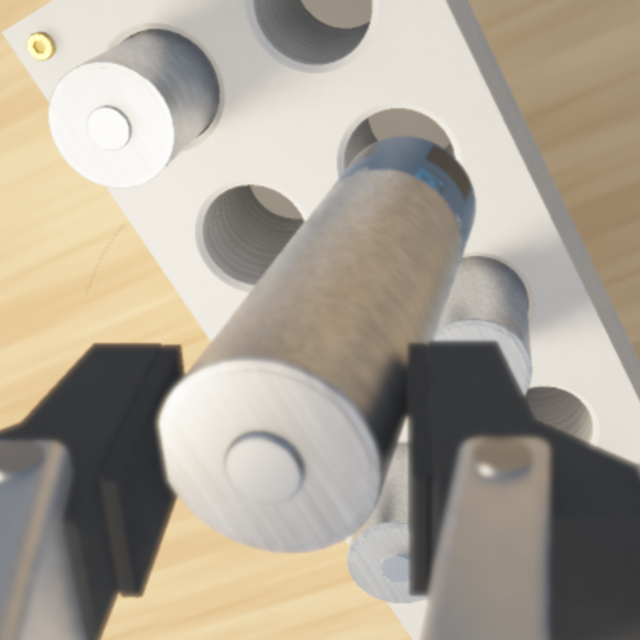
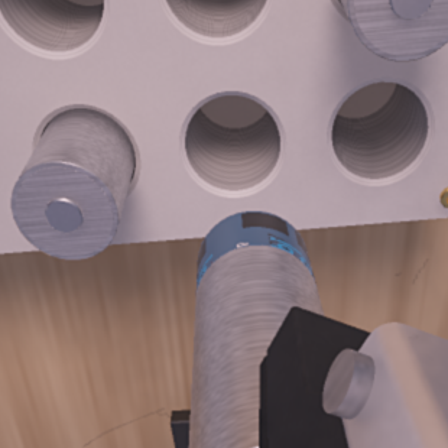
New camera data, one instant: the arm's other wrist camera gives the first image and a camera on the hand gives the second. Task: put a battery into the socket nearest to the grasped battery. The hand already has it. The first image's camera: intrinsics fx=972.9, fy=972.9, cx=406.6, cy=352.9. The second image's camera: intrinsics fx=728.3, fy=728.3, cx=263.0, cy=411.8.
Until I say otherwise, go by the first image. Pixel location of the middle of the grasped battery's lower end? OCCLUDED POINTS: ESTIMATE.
(407, 203)
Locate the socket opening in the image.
(399, 166)
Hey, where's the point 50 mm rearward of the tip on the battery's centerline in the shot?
(323, 358)
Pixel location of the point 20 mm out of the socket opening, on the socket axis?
(389, 199)
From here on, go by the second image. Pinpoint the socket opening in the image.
(232, 147)
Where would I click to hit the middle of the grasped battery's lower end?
(253, 263)
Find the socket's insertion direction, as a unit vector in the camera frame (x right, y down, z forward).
[-0.02, -0.65, 0.76]
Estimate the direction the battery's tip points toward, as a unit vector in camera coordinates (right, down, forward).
[-0.06, -0.57, 0.82]
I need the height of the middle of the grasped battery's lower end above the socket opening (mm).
40.6 mm
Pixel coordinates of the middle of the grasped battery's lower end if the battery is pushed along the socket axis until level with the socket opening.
(250, 176)
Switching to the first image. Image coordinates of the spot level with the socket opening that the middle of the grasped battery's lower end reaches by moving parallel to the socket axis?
(424, 133)
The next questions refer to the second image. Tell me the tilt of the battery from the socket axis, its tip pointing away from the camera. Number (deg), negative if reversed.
6
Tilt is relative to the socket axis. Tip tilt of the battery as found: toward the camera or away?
As found, the tip is tilted 6° away from the camera.
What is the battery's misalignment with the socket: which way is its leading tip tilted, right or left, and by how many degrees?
Left, 2 degrees
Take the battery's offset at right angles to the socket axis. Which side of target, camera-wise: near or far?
Far.
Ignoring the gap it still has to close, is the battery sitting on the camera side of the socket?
No
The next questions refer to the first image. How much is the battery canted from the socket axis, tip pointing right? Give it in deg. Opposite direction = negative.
6
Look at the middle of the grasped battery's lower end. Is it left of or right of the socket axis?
right
